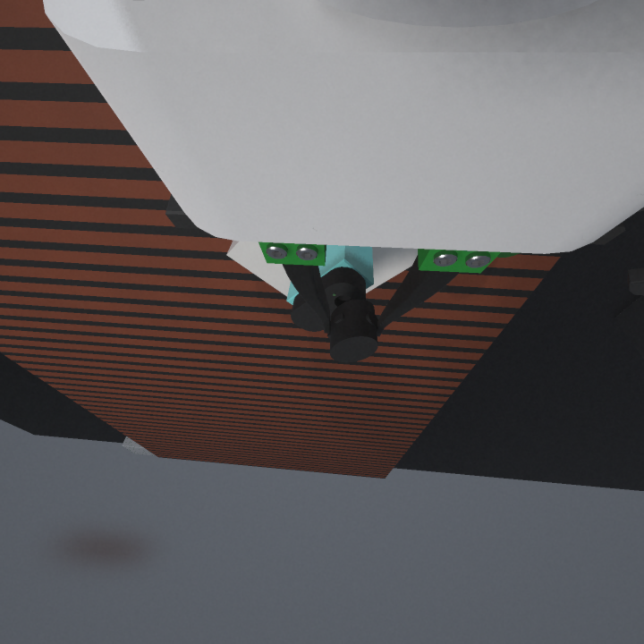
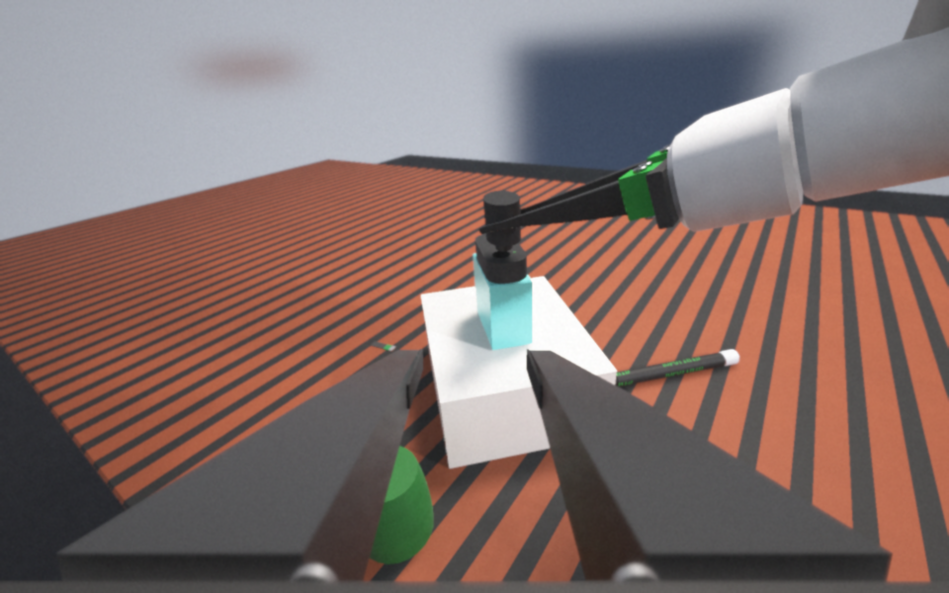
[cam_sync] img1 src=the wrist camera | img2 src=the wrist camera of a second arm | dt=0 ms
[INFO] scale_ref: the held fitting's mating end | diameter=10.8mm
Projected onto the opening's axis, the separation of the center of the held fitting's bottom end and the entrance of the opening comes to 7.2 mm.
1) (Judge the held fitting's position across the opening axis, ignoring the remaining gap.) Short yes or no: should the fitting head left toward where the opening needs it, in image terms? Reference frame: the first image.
Yes
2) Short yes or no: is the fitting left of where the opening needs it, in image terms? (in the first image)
No
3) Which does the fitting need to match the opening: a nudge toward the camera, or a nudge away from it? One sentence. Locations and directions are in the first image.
It needs a nudge away from the camera.
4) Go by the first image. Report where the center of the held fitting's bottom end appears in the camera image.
[351, 305]
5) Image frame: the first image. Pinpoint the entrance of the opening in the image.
[343, 302]
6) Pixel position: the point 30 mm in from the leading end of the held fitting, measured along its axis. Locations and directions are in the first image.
[353, 345]
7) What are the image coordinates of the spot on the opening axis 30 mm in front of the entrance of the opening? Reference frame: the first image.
[342, 340]
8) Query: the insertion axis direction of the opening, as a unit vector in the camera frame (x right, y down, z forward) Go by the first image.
[0.09, -0.77, 0.63]
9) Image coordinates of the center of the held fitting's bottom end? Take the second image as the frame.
[504, 248]
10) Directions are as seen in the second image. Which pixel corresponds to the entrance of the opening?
[501, 254]
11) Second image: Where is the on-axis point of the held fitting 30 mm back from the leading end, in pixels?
[501, 202]
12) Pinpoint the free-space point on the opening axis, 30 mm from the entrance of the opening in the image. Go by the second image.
[499, 210]
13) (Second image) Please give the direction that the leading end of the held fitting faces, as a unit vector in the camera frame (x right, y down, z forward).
[0.09, 0.86, 0.51]
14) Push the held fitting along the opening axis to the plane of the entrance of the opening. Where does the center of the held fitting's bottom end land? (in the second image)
[504, 258]
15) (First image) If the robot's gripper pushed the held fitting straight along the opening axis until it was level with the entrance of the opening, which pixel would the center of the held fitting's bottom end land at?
[352, 296]
